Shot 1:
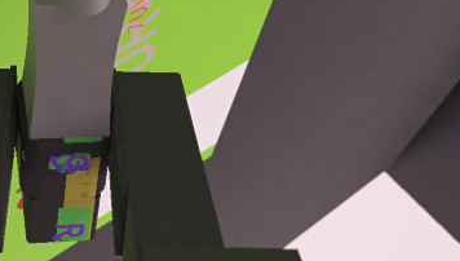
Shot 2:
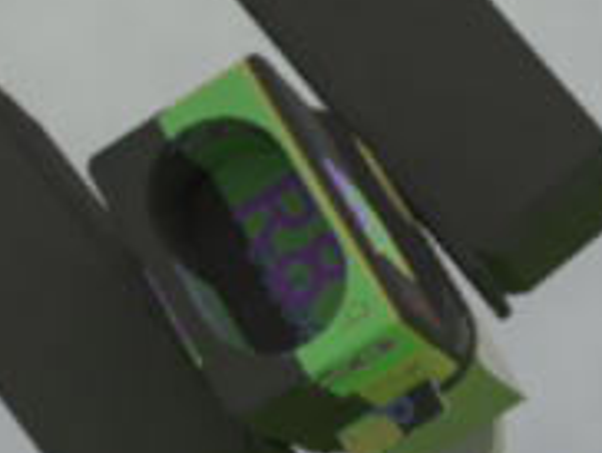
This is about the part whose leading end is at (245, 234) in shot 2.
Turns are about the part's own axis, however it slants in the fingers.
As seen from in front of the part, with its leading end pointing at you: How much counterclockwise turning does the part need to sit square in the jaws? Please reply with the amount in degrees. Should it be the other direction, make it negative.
8
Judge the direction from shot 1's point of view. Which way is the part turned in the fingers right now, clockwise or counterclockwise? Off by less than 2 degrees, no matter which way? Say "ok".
counterclockwise
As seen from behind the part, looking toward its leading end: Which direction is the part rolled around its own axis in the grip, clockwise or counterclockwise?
counterclockwise
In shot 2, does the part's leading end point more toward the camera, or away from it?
toward
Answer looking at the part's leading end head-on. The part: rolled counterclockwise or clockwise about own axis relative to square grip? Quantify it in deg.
clockwise, 8 degrees
